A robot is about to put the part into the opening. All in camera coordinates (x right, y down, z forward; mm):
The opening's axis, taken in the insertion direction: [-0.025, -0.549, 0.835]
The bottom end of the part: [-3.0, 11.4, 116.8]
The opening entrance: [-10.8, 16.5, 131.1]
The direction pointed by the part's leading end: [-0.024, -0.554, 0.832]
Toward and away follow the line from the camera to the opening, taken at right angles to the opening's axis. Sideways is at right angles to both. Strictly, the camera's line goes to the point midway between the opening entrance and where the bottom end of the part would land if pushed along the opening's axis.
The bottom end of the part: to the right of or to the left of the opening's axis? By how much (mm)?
7 mm right

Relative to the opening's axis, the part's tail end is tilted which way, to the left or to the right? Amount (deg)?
0°

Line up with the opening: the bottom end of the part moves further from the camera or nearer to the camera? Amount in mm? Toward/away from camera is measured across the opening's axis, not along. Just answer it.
12 mm further
